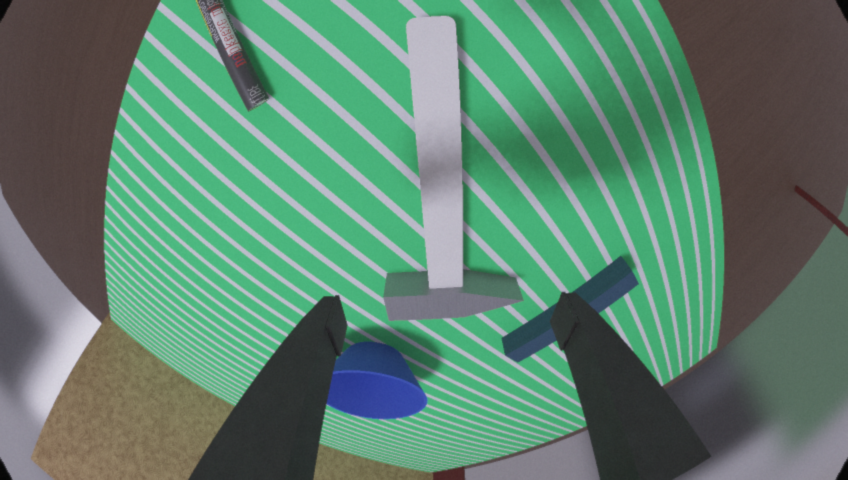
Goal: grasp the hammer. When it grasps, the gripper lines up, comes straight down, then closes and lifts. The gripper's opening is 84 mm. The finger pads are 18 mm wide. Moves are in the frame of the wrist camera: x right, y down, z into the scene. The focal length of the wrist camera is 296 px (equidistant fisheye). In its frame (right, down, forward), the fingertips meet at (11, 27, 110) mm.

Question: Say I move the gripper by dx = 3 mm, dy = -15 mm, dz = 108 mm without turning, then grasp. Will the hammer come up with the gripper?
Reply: Yes.

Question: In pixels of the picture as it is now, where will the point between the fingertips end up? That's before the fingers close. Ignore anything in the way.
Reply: (443, 256)

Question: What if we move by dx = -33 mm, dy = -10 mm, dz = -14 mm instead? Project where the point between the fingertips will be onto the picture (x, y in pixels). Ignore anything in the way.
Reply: (357, 292)

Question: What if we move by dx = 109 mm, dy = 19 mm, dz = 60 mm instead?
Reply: (603, 308)

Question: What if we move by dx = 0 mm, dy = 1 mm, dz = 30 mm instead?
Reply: (446, 299)

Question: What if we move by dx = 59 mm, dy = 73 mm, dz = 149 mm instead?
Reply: (498, 347)

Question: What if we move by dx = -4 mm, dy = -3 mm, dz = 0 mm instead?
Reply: (443, 304)

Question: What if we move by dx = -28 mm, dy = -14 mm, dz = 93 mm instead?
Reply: (399, 259)

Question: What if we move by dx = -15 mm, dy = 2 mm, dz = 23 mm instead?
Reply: (416, 303)
